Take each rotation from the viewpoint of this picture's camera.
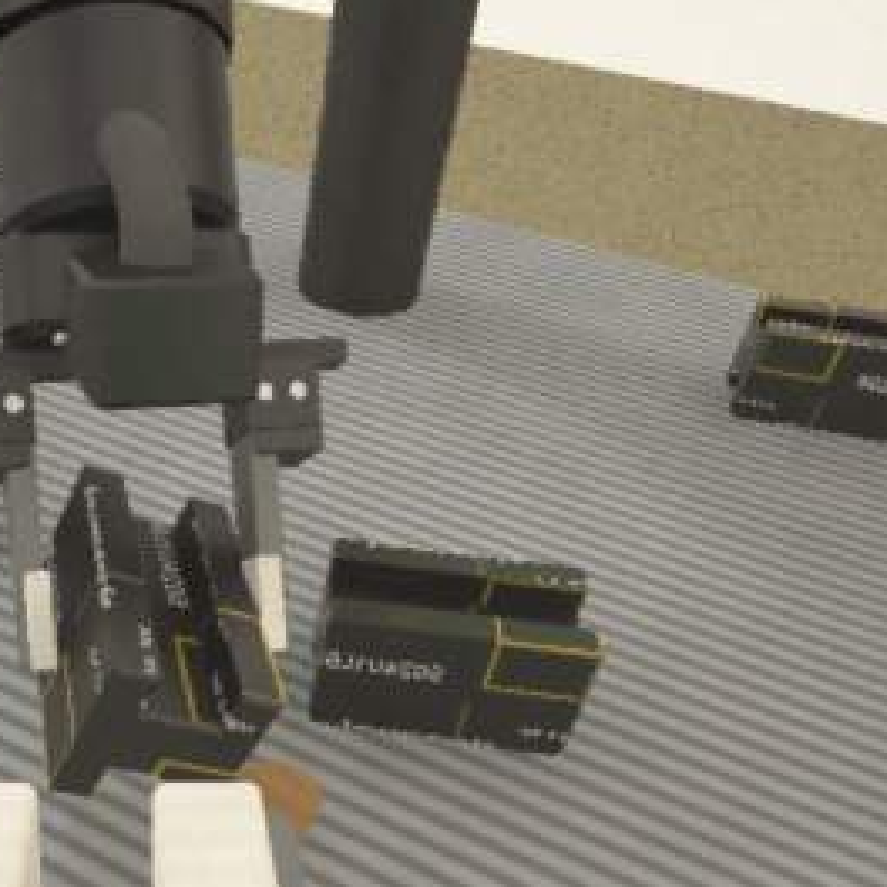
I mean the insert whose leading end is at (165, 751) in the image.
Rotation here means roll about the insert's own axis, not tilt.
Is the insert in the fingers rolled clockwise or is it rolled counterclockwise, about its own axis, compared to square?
Clockwise
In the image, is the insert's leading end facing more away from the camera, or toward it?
Toward
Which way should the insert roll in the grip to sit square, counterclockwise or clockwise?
Counterclockwise
